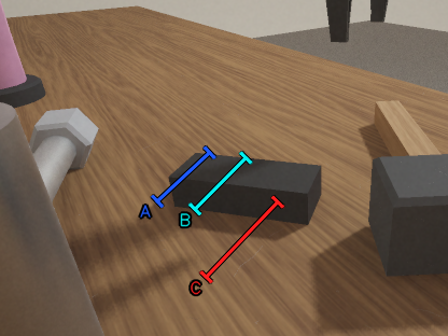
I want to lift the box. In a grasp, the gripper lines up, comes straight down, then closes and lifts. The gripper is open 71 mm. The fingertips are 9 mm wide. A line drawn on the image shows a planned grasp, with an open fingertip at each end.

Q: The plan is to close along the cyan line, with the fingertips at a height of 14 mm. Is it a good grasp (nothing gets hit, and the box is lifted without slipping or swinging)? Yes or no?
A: Yes
